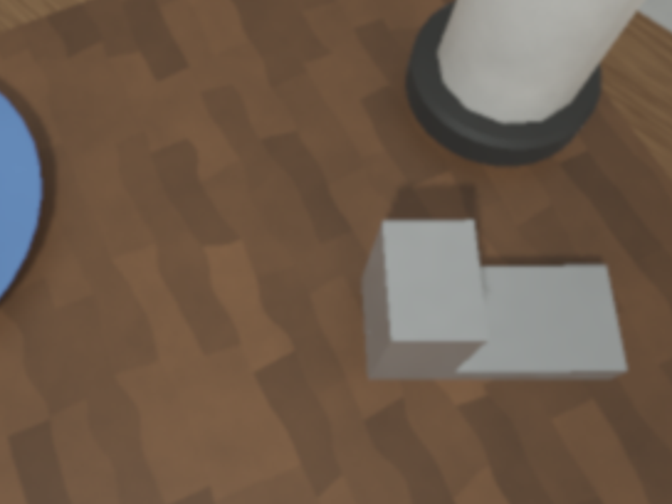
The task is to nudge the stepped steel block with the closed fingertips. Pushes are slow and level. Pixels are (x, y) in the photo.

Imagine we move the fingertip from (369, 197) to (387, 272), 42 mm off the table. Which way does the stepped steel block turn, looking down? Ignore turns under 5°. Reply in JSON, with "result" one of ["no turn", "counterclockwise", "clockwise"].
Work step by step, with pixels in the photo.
In the photo, it goes mostly down.
The center of mass is at (454, 311). Projected to the push's height, it's at (465, 297).
The push's line passes left of the center of mass.
Pushing down, left of the center of mass, turns it counterclockwise.
Answer: {"result": "counterclockwise"}
